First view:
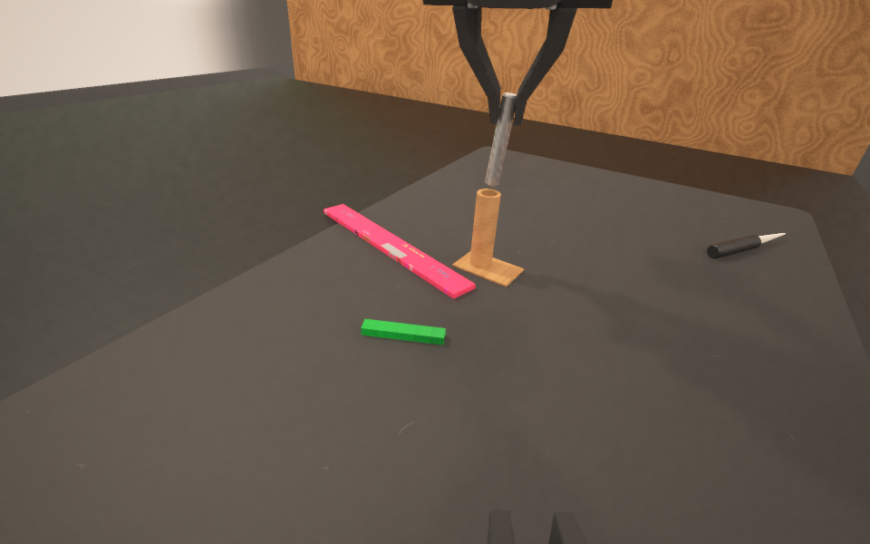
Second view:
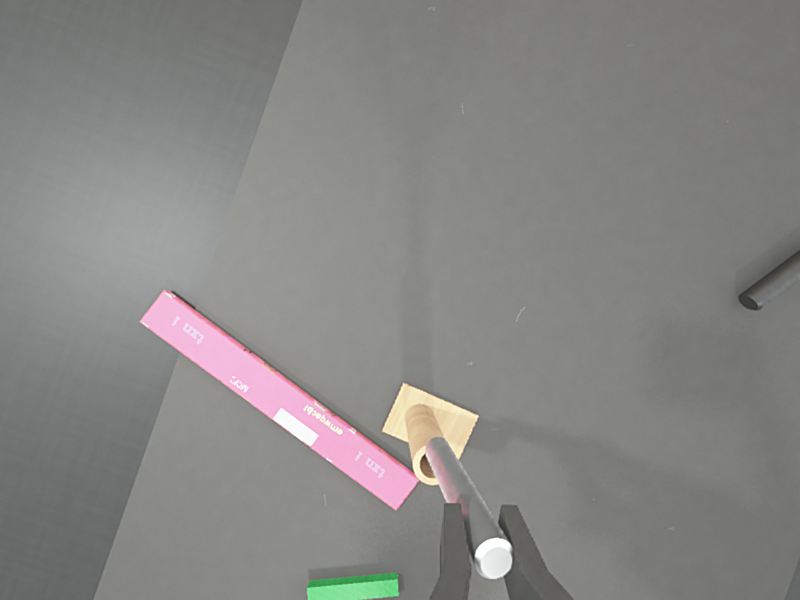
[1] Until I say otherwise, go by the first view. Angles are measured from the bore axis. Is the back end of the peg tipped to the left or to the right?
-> right

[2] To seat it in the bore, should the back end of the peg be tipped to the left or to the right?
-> left

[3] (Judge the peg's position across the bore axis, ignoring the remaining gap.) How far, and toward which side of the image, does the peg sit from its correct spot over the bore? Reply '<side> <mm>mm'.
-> right 1mm

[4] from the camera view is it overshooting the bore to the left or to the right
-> to the right

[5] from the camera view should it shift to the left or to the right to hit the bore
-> to the left

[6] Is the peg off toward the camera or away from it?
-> away

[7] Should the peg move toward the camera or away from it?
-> toward

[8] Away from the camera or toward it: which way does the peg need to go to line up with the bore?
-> toward

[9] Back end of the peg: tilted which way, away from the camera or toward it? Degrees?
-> Toward the camera, 2°

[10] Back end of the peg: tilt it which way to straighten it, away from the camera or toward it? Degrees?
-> Away from the camera, 2°

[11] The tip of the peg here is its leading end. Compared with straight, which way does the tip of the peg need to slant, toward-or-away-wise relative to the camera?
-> Toward the camera
